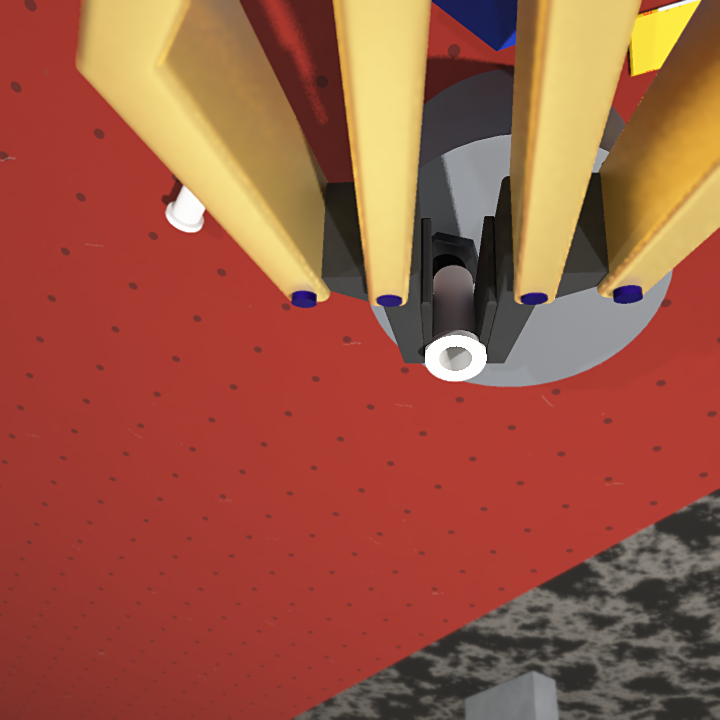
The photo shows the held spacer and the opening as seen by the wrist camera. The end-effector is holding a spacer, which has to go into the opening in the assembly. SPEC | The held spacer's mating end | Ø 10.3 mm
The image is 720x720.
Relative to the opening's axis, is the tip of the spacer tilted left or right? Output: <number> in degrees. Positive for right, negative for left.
-3

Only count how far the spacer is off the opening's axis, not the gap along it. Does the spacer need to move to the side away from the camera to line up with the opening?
Yes

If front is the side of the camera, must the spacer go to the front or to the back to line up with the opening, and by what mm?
To the back, 3.6 mm.

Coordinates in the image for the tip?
(452,281)

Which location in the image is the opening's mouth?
(446,270)

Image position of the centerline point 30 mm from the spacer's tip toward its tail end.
(455,356)

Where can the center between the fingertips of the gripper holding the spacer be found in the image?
(453,328)

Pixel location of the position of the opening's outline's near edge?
(447,253)

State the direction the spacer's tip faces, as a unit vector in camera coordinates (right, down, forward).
[0.09, -0.66, 0.75]

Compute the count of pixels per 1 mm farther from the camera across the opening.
3.0

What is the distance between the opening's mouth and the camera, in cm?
17.8 cm

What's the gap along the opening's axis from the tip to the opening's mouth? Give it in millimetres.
10.5 mm

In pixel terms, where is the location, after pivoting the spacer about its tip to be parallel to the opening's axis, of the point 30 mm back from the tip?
(449,356)

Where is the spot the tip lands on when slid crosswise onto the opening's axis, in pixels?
(445,292)

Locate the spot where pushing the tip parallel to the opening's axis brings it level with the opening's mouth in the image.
(453,260)
